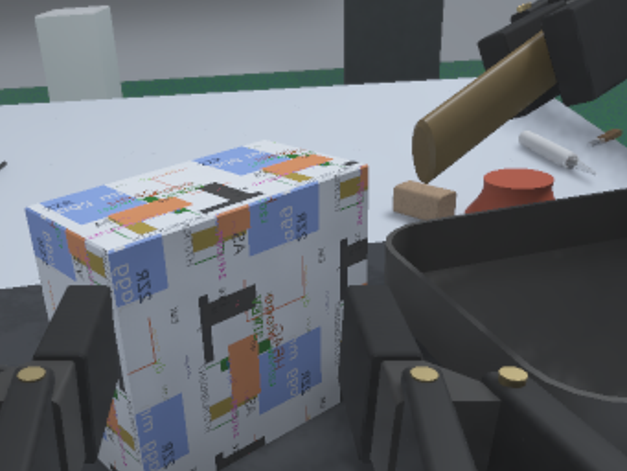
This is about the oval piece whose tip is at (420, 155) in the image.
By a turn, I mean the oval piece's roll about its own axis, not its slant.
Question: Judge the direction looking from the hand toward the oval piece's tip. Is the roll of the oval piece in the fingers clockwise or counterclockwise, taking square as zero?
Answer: Counterclockwise
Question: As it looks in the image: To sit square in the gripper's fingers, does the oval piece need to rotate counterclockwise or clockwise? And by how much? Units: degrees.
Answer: 28 degrees counterclockwise
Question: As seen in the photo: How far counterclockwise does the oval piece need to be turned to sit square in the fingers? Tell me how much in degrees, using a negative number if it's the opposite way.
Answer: +28
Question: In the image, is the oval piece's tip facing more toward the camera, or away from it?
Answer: Toward
